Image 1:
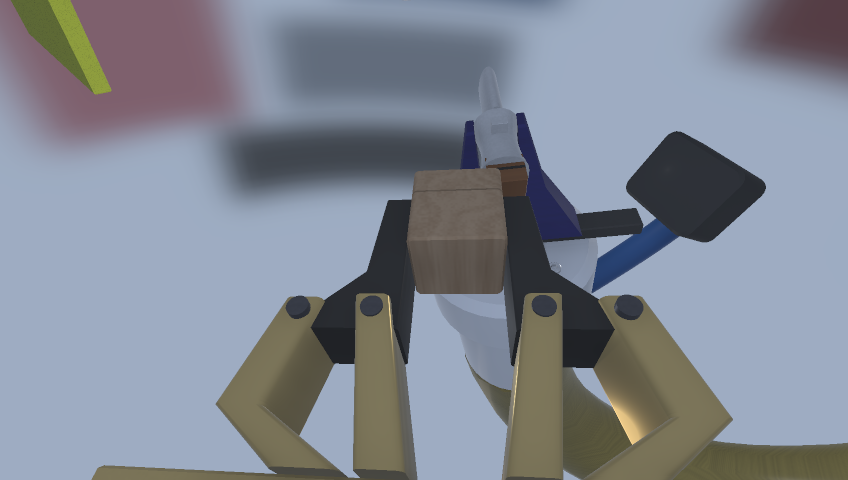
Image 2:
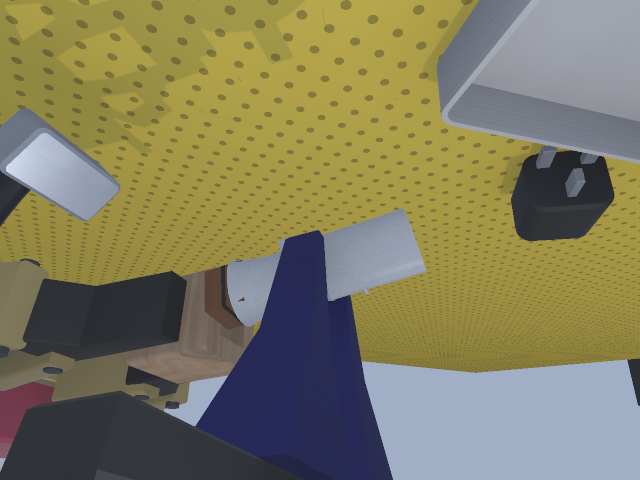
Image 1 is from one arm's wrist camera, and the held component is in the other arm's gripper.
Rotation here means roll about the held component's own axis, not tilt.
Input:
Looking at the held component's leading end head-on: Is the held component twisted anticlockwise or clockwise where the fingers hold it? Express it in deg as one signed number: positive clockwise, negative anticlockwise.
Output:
5.1
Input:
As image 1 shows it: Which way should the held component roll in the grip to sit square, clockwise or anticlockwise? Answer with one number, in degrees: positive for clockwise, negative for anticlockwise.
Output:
-5.1
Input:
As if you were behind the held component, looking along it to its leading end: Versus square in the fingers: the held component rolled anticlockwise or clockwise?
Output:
Anticlockwise
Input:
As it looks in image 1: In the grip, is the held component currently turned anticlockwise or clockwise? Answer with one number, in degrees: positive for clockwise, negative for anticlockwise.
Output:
5.1
